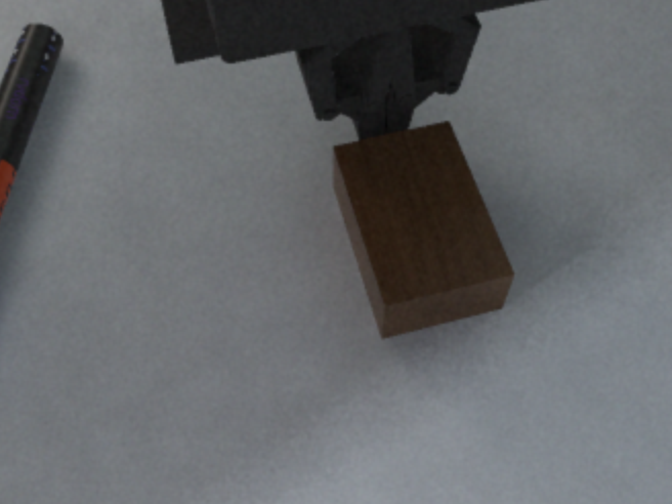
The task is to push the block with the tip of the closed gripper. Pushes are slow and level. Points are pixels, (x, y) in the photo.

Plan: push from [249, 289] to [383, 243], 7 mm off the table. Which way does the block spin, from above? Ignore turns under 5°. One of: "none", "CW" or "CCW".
none
